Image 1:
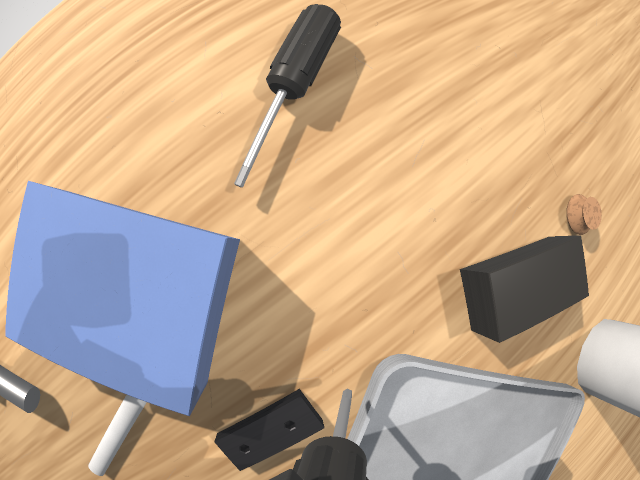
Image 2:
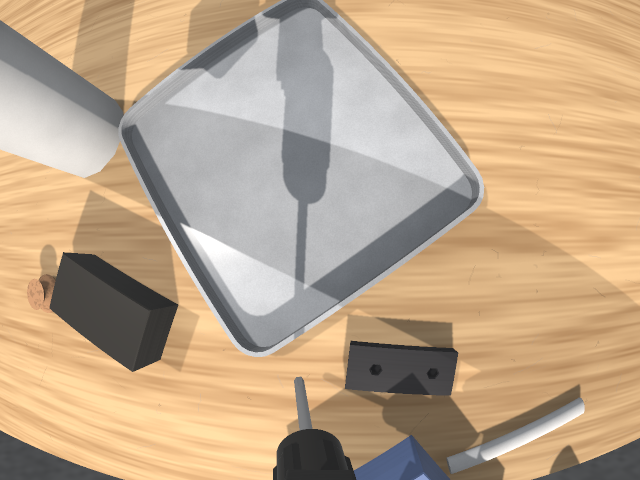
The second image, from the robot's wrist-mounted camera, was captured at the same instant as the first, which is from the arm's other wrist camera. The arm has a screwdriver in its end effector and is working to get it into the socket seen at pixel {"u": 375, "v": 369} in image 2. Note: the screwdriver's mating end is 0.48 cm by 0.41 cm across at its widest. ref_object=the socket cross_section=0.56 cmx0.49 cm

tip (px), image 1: (347, 392)
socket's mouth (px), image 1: (290, 425)
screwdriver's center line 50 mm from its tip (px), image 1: (336, 451)
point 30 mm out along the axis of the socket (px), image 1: (291, 457)
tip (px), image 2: (298, 380)
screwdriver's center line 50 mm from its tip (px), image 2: (308, 443)
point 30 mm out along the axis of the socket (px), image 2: (379, 390)
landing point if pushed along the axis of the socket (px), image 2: (302, 372)
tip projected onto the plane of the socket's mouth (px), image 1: (343, 383)
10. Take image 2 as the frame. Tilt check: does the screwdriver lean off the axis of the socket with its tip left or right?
left
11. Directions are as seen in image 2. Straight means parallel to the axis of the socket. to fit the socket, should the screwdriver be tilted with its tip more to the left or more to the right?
right
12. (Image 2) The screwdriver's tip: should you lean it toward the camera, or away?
away
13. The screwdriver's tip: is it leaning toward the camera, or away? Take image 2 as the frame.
toward
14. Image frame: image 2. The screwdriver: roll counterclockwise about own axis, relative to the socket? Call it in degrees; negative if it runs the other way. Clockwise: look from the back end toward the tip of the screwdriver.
5
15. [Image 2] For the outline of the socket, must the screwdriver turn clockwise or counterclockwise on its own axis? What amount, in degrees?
clockwise, 5 degrees
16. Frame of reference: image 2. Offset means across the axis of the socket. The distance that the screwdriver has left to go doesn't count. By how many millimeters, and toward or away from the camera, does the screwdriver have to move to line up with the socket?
7.1 mm toward the camera.
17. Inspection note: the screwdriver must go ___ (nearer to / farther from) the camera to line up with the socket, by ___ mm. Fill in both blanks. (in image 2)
Nearer to, 7.1 mm
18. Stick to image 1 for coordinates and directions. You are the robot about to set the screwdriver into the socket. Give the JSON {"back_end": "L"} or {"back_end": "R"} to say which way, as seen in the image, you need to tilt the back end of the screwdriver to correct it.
{"back_end": "R"}
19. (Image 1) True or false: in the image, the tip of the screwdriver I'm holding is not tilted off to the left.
True
